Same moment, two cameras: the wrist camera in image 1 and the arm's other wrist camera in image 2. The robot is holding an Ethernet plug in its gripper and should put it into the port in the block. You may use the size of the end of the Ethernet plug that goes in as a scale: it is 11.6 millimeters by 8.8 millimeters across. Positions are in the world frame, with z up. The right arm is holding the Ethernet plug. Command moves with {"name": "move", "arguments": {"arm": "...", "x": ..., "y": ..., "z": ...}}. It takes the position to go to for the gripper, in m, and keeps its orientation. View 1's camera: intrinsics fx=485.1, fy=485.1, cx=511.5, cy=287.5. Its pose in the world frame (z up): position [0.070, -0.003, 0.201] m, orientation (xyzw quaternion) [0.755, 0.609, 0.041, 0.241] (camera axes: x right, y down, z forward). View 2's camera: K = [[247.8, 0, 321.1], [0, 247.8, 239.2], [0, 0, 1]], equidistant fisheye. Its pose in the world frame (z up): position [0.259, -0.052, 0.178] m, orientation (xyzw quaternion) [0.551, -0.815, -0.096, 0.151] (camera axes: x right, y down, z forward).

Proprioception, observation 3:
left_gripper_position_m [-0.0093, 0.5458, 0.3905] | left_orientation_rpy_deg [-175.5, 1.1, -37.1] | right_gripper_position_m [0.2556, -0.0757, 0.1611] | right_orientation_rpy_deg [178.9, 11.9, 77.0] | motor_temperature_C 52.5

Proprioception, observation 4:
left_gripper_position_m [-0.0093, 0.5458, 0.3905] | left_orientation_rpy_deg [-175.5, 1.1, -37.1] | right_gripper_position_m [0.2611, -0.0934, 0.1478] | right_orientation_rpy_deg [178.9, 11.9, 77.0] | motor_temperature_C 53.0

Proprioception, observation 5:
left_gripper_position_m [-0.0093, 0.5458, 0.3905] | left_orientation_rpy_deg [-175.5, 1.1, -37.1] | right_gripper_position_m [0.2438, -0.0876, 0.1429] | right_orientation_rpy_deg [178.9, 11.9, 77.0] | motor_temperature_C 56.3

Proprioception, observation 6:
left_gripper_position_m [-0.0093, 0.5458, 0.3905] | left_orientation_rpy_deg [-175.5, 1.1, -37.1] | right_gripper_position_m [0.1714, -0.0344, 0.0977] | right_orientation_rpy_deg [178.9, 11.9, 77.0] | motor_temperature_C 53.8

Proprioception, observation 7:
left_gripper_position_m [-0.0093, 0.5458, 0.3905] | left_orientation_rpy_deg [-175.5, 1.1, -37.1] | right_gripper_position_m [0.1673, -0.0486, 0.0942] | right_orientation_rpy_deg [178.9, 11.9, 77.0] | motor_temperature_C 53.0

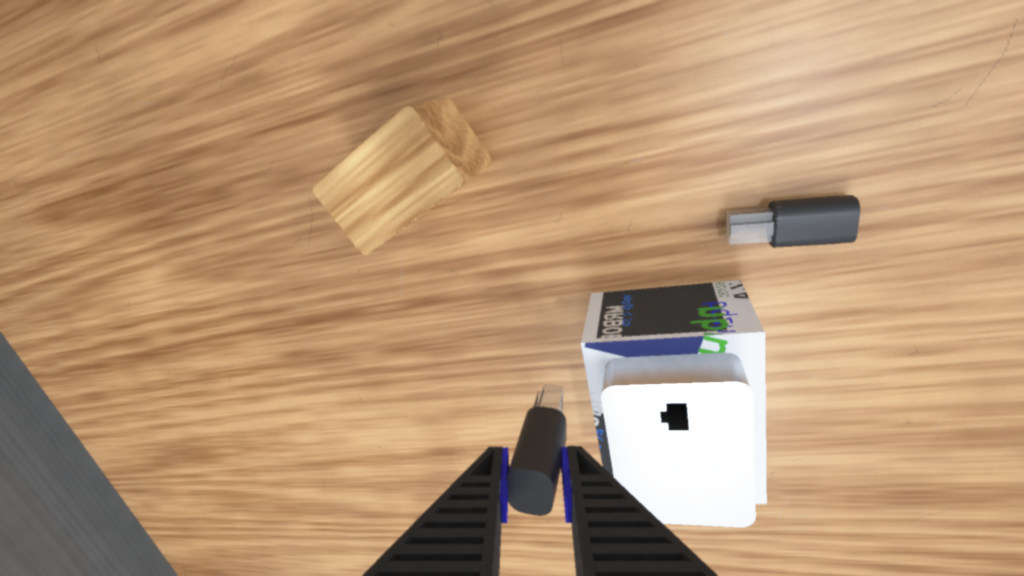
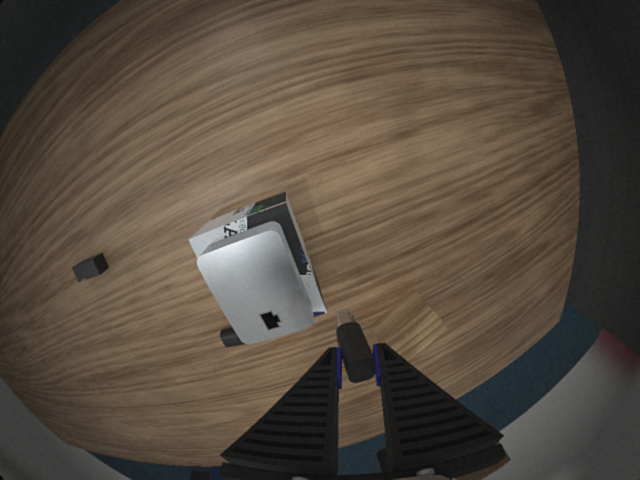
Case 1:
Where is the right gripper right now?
[0.1673, -0.0486, 0.0942]

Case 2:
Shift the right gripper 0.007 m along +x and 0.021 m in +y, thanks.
{"name": "move", "arguments": {"arm": "right", "x": 0.1743, "y": -0.0276, "z": 0.0942}}

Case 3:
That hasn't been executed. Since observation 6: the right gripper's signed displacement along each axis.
[-0.0041, -0.0142, -0.0035]
